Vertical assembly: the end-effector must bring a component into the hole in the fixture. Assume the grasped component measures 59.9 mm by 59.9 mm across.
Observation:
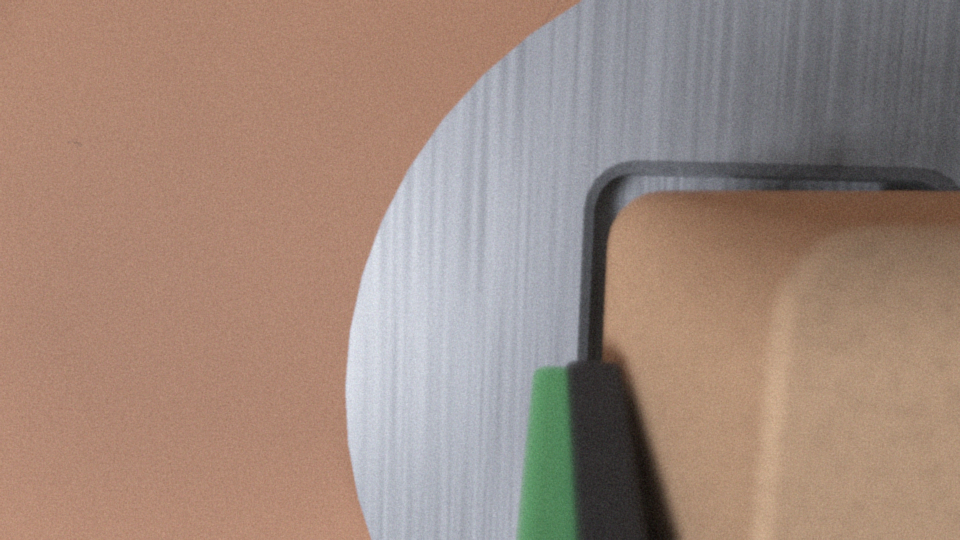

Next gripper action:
Swing the component's rear end 12° left and 6° up in the image, pivoting on its leading end. Shift the component 2 mm right and 3 mm up in the image. Then slide it straight in.

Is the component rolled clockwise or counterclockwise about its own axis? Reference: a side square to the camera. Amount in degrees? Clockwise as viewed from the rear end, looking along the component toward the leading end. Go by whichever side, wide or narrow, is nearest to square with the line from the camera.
counterclockwise, 32°
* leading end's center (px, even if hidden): (809, 408)
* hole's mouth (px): (763, 349)
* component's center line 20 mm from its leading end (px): (917, 478)
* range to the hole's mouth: 13.1 cm
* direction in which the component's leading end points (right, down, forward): [-0.12, -0.18, 0.98]
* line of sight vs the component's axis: 39°
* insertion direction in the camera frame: [0.09, -0.08, 0.99]
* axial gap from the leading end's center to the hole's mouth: 26 mm
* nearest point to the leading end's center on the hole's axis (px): (826, 386)
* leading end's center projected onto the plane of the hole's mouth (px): (749, 366)
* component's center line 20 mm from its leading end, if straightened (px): (882, 460)
